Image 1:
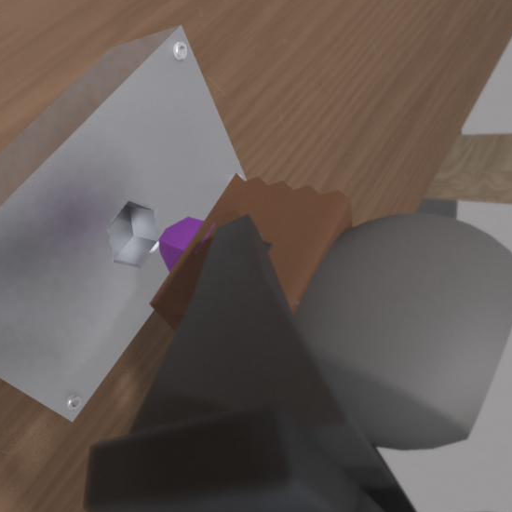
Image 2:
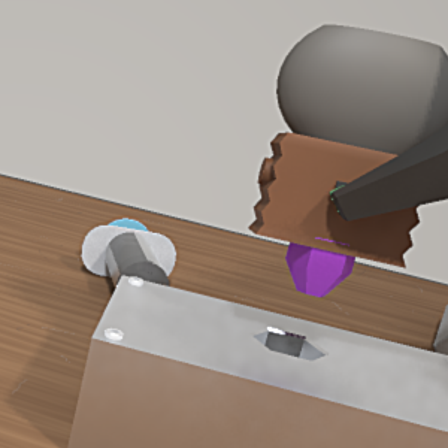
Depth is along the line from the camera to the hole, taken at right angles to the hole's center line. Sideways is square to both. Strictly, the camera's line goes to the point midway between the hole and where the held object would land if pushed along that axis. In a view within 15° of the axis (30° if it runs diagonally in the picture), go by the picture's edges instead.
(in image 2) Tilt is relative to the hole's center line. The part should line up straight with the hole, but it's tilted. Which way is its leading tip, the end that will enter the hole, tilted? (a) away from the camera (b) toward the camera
b
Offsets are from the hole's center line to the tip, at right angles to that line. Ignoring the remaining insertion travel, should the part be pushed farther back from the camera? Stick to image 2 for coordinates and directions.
Yes.
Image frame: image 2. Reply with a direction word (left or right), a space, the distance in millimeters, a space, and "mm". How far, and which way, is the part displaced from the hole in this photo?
right 2 mm
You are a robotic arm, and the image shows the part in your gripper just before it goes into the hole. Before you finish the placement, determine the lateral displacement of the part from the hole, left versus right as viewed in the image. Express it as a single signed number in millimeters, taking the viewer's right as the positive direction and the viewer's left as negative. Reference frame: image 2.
+2 mm
